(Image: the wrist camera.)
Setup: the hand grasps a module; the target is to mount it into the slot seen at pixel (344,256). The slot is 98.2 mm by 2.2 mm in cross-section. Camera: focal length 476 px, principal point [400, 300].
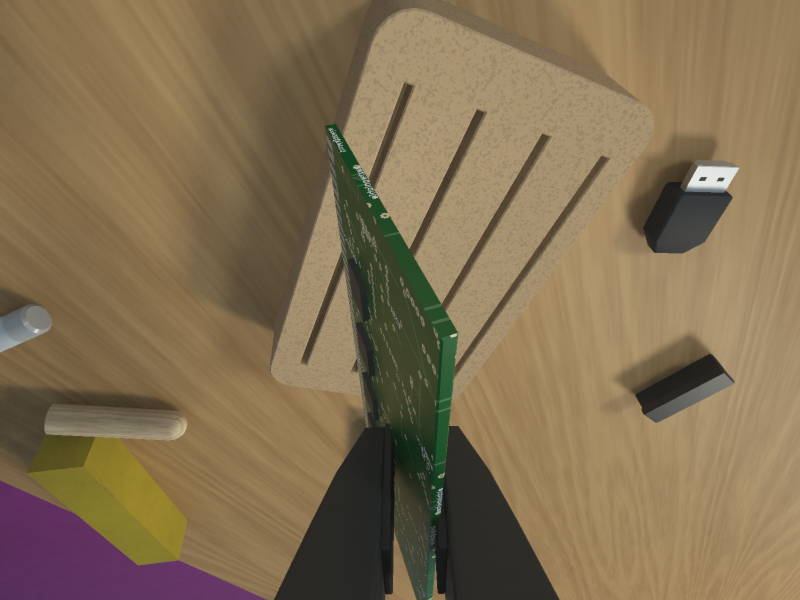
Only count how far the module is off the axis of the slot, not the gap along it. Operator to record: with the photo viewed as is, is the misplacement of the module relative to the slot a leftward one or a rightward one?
Rightward

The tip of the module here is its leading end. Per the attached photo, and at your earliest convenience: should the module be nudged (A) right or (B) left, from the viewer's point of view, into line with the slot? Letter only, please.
B

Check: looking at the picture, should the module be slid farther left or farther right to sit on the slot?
Farther left

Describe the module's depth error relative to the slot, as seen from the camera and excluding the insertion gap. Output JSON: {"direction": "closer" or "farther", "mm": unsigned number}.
{"direction": "closer", "mm": 6}

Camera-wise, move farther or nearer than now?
Farther

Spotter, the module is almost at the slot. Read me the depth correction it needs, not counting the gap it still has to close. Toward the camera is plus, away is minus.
-6 mm

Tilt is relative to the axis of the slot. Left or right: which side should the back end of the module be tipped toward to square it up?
Left

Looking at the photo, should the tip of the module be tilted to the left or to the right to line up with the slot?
To the right.

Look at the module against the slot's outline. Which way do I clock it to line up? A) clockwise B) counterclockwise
A

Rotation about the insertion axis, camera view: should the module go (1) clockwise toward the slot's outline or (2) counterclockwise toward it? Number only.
1

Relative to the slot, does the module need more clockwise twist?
Yes.
